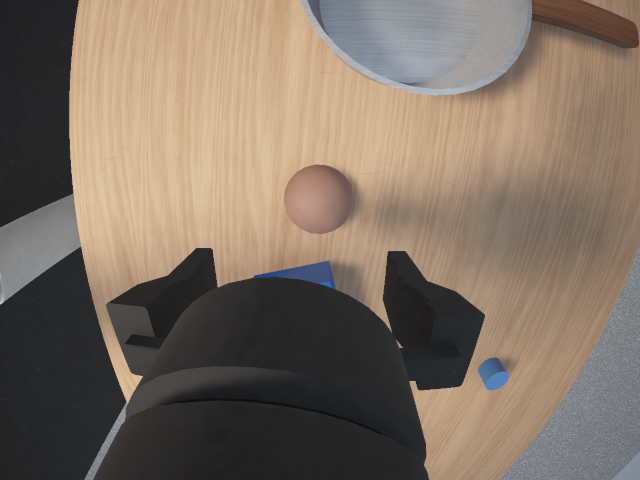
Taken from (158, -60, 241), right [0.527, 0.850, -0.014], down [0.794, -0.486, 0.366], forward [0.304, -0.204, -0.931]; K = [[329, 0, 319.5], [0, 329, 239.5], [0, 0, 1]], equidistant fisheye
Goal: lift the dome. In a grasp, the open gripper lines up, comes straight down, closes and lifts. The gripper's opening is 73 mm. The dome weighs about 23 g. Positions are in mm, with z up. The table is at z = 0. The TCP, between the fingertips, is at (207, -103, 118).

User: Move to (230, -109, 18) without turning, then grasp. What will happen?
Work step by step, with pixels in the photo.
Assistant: Open fingertips: (269, 238) and (369, 239)
Their height above the table: 18 mm
Way in: clear.
The fingers overlap it by 5 mm from their tips.
They meet a corner or a slope.
That's too steep for friction to hold.
Answer: It slips out as the fingers close.
